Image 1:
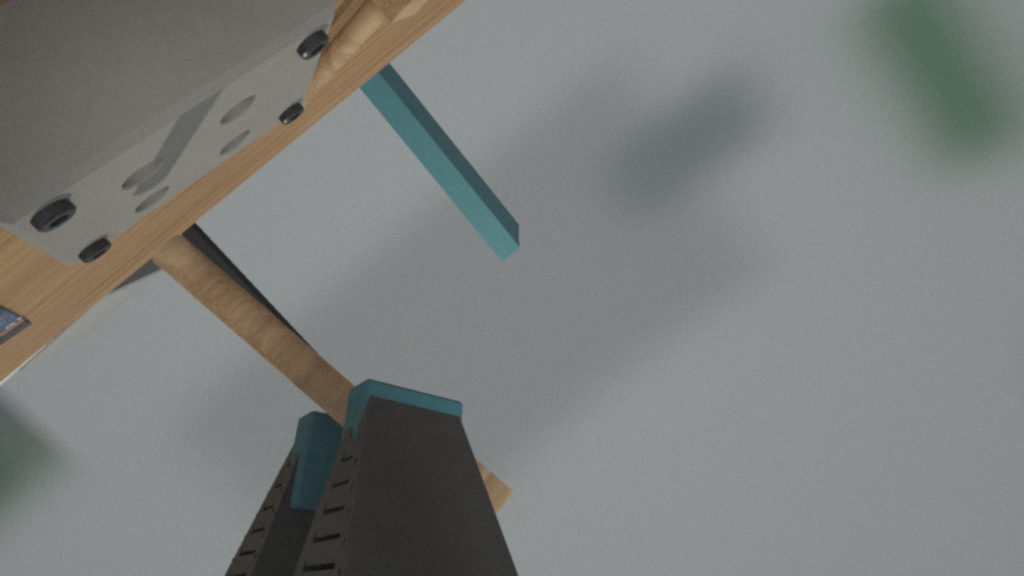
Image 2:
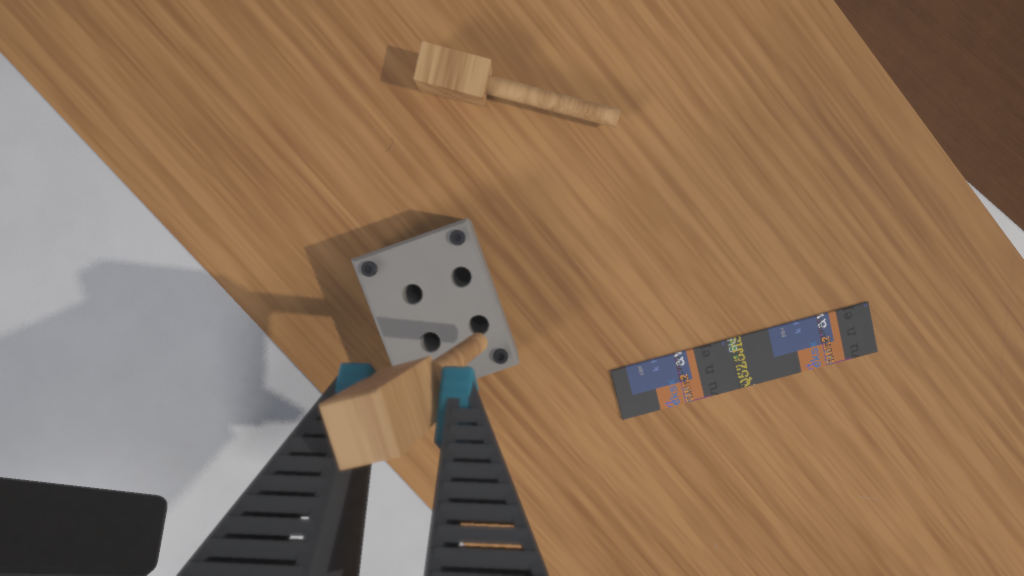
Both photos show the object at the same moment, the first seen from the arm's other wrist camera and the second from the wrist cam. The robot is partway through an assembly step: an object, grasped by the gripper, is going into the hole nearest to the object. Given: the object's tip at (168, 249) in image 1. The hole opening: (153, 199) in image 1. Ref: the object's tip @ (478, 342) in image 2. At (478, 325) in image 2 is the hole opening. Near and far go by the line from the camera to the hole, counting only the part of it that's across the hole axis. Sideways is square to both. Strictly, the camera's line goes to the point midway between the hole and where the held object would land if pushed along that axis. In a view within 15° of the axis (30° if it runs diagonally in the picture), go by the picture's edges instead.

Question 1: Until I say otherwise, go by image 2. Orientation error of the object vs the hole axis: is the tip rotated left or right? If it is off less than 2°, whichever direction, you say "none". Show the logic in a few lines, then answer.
Tip at (478, 342)
50 mm back along its center line: (417, 387)
If it were straight, that would be at (468, 386)
The difference has a component of 51.5 px left
At about 4.07 px/mm, that's 51.5 / 4.07 = 12.7 mm
Its tail end leans asin(12.7 / 50) = 15° that way, so its tip points right
Answer: right
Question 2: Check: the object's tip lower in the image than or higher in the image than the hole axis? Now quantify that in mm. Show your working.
Tip at (478, 342), hole at (478, 325)
Gap along the axis ≈ 8.9 mm
Pushed straight in, it lands at (479, 337)
Its miss has a component of 12.1 px toward the bottom of the picture
Scale that way ≈ 2.69 px/mm
Offset = 12.1 / 2.69 = 4.5 mm
Answer: lower, 4.5 mm
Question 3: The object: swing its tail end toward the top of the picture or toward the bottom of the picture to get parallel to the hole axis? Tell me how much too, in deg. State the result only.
up, 1°
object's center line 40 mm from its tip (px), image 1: (330, 390)
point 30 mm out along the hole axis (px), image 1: (266, 318)
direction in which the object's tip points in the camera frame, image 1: [-0.75, -0.66, -0.01]
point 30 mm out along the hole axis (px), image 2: (474, 342)
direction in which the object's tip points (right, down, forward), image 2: [0.23, -0.11, 0.97]
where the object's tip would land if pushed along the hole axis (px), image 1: (132, 211)
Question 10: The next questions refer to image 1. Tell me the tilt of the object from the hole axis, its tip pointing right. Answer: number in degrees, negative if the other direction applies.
-5
